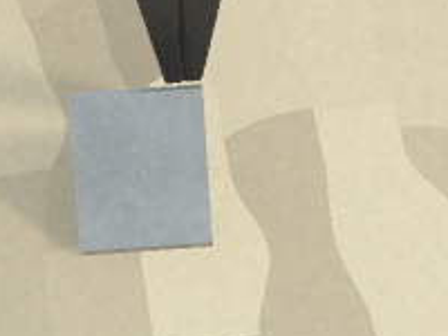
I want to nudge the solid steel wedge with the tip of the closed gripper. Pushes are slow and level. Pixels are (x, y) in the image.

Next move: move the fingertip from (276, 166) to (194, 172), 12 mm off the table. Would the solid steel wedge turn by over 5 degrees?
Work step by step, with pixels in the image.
In the image, it goes mostly left.
The center of mass is at (140, 167). Projected to the push's height, it's at (141, 172).
The push's line passes through the center of mass.
Pushing left, through the center of mass, slides it with almost no turn.
Answer: No.
